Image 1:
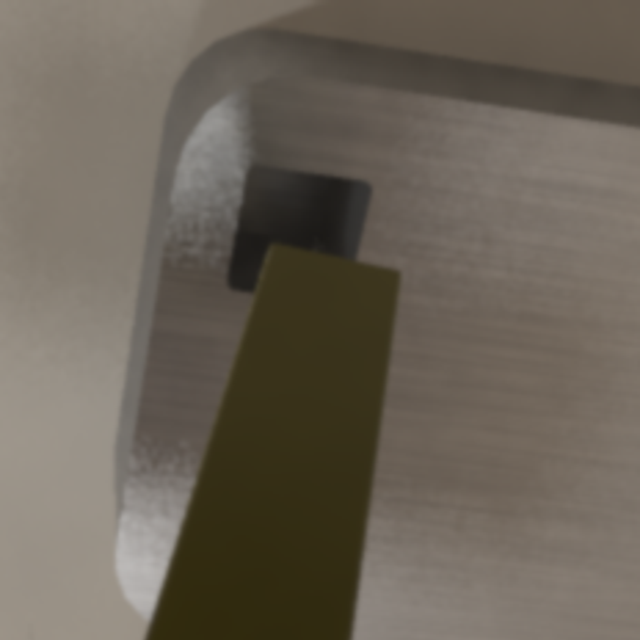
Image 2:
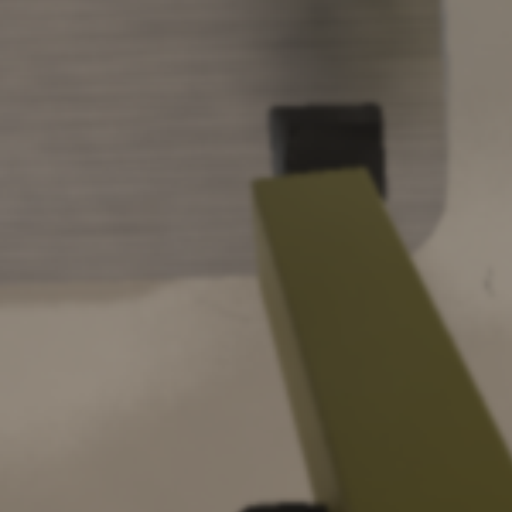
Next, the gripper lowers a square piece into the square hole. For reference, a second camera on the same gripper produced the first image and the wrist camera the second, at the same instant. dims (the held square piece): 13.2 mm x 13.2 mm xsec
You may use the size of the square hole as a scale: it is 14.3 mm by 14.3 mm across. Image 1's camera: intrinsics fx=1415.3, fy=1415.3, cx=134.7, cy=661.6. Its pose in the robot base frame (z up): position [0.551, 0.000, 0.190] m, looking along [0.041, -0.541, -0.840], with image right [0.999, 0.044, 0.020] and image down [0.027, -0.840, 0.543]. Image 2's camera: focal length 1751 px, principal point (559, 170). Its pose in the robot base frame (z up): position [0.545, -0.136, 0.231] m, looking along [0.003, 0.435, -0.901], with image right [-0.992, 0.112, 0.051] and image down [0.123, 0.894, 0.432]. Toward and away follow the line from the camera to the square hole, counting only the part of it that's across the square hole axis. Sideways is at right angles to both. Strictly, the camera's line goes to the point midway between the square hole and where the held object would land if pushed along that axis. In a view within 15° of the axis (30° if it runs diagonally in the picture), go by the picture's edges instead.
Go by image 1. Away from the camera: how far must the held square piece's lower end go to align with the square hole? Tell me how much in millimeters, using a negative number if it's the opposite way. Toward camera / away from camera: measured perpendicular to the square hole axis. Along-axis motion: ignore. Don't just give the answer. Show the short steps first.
Image 1: leading end at (322, 316), square hole at (298, 236)
Image 2: leading end at (312, 227), square hole at (328, 156)
Let g be the gap along the axis, d the offset away from image 1's camera, and s the offset to the right in image 1
s ≈ -0.7 mm
In image 1 it looks 8.1 mm out along the axis: 0.3 g + 0.95 d + 0.01 s = 8.1
In image 2 it looks 8.3 mm out along the axis: 0.43 g - 0.64 d + 0.64 s = 8.3
Solving: g = 22.5 mm, d = 1.4 mm
=> -1.4
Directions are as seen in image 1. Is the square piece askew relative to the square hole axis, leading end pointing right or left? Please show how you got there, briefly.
Leading end at (322, 316)
50 mm back along its center line: (254, 614)
If it were straight, that would be at (414, 556)
The difference has a component of 172.1 px left
At about 14.02 px/mm, that's 172.1 / 14.02 = 12.3 mm
Its back end leans asin(12.3 / 50) = 14° that way, so its leading end points right
=> right
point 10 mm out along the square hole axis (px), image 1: (309, 264)
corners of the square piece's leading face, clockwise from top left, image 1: (270, 240), (404, 269), (371, 388), (245, 361)
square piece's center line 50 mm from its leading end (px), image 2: (379, 407)
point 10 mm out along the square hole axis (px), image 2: (322, 191)
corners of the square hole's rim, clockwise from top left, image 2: (266, 106), (382, 102), (388, 205), (275, 208)
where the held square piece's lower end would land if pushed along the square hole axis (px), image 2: (326, 145)
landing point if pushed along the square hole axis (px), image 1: (296, 250)
